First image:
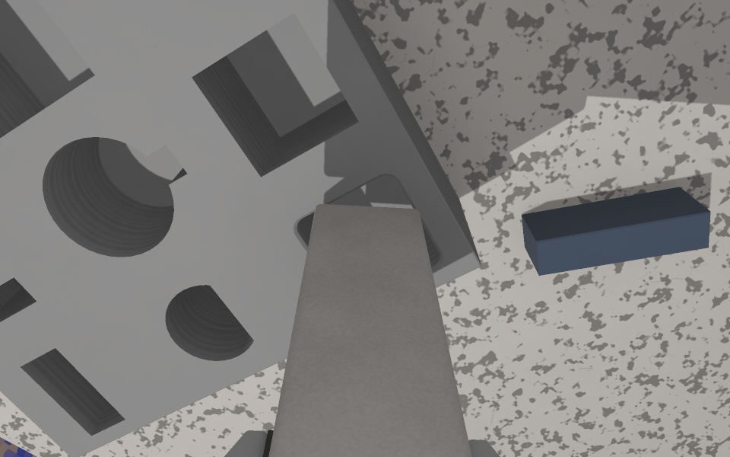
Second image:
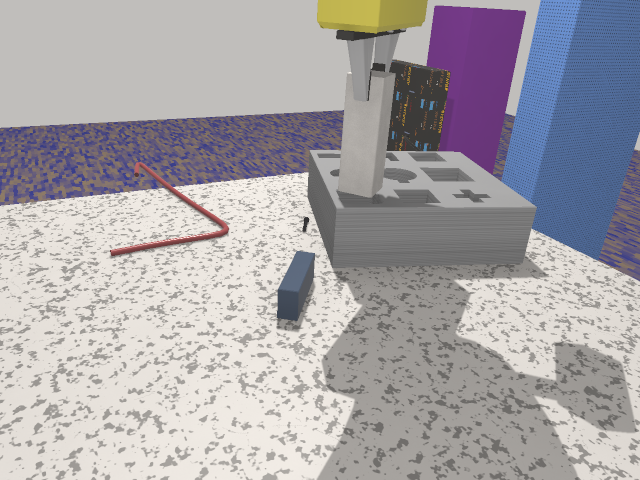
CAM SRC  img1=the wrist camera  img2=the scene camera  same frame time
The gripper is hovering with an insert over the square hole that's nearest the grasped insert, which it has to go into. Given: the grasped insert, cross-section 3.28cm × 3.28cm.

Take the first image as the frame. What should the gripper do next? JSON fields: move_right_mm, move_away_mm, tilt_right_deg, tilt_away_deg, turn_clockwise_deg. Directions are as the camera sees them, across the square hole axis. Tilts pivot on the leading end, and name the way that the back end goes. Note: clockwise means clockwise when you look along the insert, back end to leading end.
{"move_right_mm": 1.3, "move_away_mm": 0.2, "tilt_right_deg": -1, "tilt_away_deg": 1, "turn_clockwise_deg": -33}
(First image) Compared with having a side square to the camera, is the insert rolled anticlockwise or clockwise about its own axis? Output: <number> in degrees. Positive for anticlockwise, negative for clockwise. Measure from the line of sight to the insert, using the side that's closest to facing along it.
-3.5
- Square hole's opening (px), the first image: (369, 244)
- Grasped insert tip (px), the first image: (364, 253)
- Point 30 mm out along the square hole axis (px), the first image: (368, 292)
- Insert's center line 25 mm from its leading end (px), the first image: (365, 293)
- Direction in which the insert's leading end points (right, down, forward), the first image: [0.00, -0.43, 0.90]
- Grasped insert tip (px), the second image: (360, 188)
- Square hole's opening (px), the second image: (359, 196)
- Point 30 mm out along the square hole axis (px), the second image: (361, 164)
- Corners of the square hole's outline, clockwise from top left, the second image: (335, 189), (373, 189), (383, 203), (343, 203)
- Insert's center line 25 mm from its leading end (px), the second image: (362, 162)
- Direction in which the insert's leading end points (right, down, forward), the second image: [-0.06, 0.89, 0.44]
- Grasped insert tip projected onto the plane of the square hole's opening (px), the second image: (359, 195)
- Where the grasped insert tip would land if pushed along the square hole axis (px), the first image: (365, 243)
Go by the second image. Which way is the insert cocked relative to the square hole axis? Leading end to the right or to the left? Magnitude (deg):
0.3° left
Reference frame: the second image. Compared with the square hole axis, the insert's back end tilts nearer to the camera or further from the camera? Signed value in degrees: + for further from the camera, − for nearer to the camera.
-1.0
